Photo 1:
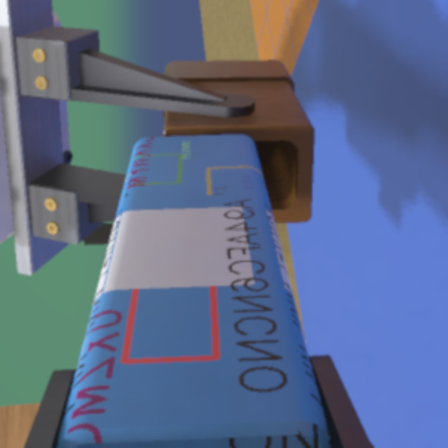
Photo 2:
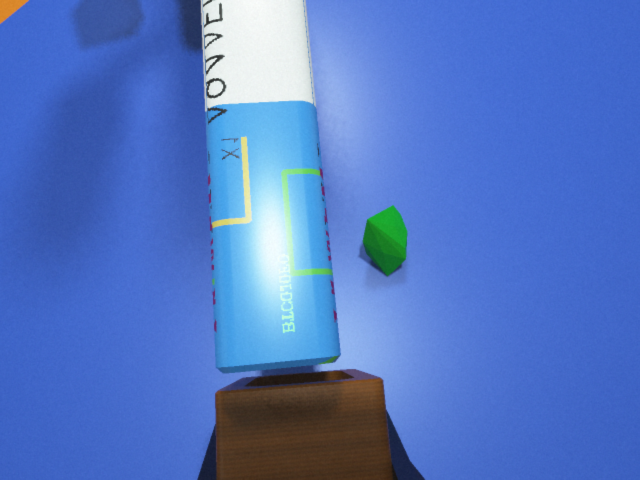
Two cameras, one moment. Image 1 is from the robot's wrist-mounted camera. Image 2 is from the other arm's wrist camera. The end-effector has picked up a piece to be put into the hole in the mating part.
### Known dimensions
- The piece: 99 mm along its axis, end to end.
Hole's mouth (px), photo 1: [239, 176]
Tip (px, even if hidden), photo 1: [195, 170]
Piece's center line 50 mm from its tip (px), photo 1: [195, 273]
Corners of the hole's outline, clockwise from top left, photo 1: [179, 142], [299, 139], [296, 209], [180, 212]
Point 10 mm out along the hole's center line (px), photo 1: [242, 192]
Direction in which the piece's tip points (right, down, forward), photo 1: [-0.04, -0.26, 0.97]
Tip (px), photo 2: [280, 364]
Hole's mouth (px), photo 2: [299, 377]
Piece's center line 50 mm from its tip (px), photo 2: [262, 111]
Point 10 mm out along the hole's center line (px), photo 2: [296, 327]
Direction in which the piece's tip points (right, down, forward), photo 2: [0.09, 0.97, -0.22]
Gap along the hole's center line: 3 mm
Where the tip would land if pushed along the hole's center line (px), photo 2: [281, 382]
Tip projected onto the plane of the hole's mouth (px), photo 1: [194, 166]
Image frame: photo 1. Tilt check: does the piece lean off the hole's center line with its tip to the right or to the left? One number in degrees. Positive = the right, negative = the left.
1
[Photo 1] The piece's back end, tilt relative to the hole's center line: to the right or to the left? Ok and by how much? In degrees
Left, 1°
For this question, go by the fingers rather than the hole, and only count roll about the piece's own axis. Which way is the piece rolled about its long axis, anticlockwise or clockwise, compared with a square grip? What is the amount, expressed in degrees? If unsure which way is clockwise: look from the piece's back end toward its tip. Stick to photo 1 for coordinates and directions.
0°
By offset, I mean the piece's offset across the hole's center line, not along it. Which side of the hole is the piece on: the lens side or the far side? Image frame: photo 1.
the lens side
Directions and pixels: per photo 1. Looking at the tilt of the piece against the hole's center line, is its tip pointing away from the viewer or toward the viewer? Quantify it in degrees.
Away, 1°
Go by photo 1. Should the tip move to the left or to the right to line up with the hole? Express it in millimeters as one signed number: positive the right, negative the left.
11
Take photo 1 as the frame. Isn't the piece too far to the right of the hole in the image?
No
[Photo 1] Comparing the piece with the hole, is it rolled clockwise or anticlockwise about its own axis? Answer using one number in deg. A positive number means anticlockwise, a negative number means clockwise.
1
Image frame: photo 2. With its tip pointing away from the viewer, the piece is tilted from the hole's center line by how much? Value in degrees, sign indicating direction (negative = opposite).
1
